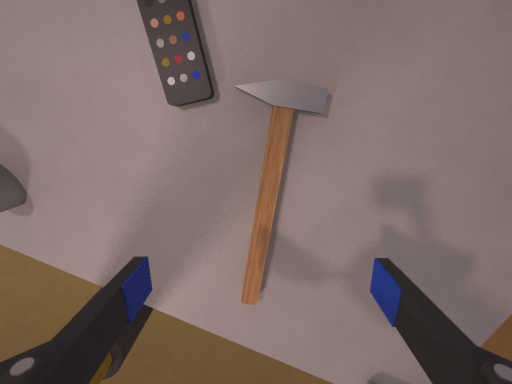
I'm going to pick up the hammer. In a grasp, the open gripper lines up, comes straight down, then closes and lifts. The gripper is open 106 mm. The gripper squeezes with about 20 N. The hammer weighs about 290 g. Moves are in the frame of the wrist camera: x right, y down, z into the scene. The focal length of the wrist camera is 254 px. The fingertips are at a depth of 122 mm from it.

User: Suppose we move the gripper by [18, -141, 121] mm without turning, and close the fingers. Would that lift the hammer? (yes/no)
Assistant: yes

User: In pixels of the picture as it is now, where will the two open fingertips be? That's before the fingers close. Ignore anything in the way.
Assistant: [222, 85] and [333, 84]
